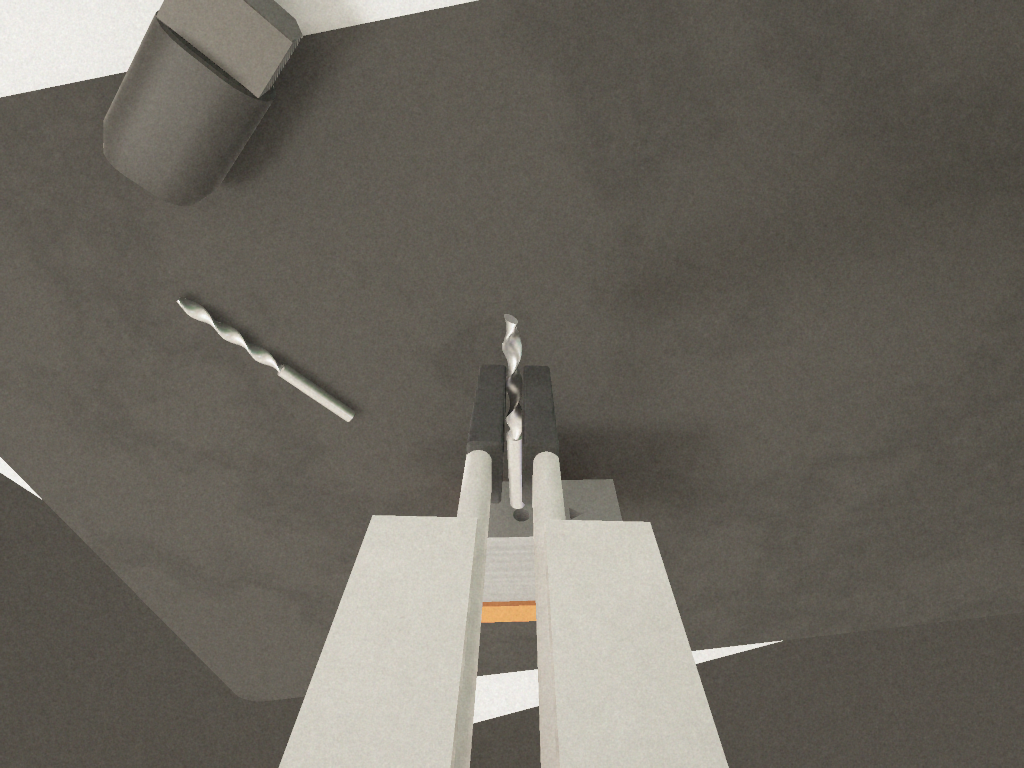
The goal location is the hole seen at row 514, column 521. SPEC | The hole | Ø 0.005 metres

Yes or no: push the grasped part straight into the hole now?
No. Swing the grasped part's rear end 2 deg to the right and 4 deg away from the viewer, pivoting on its leading end. Move the grasped part 1.1 mm to the right and 5.6 mm away from the viewer. Then guide it straight in.
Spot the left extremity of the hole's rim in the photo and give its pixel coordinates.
[513, 514]
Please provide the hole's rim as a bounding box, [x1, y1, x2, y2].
[513, 508, 529, 521]
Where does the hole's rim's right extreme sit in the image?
[529, 515]
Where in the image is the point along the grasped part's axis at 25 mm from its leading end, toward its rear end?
[515, 440]
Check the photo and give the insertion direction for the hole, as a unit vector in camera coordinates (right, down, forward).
[-0.01, 0.79, 0.61]
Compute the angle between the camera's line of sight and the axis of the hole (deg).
40
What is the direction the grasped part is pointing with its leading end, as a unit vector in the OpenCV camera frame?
[0.03, 0.75, 0.66]
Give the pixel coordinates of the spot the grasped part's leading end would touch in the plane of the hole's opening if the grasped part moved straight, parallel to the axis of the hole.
[517, 530]
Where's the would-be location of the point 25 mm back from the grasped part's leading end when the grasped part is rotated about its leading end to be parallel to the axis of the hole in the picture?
[519, 436]
